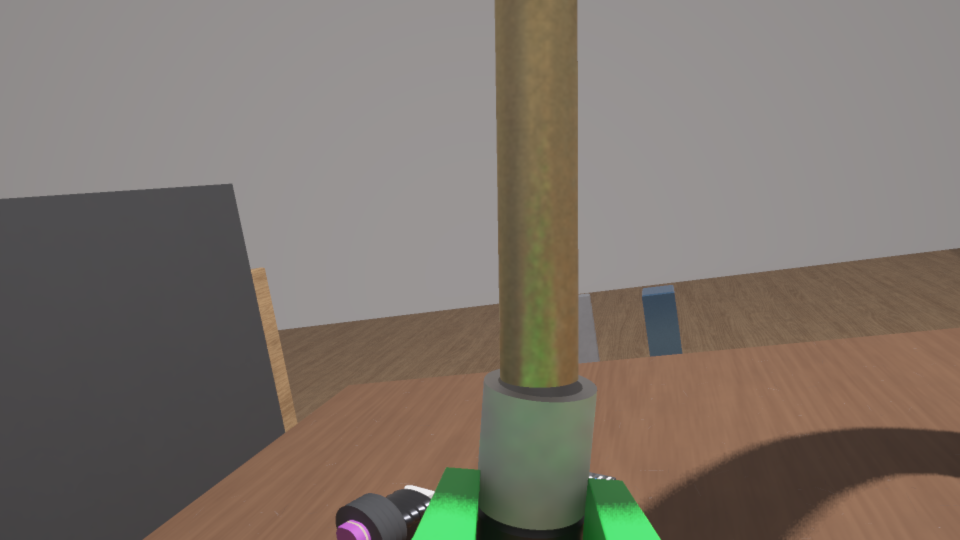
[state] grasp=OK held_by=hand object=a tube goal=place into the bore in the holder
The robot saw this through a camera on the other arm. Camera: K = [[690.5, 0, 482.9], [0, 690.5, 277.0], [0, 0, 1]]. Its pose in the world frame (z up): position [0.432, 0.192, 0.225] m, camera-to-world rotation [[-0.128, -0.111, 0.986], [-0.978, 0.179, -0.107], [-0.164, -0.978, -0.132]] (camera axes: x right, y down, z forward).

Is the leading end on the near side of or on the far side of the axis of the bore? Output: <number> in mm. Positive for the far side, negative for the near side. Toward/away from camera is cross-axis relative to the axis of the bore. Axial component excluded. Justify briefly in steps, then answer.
Leading end at [539, 377], bore at [540, 383]
Gap along the axis ≈ 1.9 mm
Pushed straight in, it lands at [538, 390]
Its miss has a component of 7.2 px to the near side
Scale that way ≈ 2.13 px/mm
Offset = 7.2 / 2.13 = 3.4 mm
So: -3.4
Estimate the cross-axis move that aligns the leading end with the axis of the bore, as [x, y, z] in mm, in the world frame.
[3.2, -1.0, 0.0]
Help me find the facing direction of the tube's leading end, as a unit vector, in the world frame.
[-0.01, 0.15, -0.99]
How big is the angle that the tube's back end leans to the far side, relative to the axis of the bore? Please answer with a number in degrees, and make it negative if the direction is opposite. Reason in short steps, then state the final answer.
If it were straight, the tube would be seen about 73° from end-on
It's seen about 76° from end-on
Its back end leans 76 - 73 = 3° to the far side, so its leading end points to the near side
So: 3
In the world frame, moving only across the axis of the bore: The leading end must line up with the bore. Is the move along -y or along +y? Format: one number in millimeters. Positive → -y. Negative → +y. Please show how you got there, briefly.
Move right ≈ 0.2 mm, along [-0.23, -0.95, -0.23]
Move to the far side ≈ 3.4 mm, along [0.97, -0.23, 0.00]
y: 0.2 × -0.95 + 3.4 × -0.23 = -1.0 mm
So: 1.0
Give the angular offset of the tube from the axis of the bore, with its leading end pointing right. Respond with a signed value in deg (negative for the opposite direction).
5
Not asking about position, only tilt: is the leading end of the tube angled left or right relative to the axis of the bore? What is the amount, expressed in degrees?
5° right
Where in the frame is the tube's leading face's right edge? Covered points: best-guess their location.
[578, 377]
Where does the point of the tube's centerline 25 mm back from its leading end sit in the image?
[537, 200]
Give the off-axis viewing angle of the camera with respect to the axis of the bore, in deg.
73
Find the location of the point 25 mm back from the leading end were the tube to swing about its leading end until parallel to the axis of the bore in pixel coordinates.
[553, 200]
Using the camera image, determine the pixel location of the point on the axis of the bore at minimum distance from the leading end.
[541, 370]
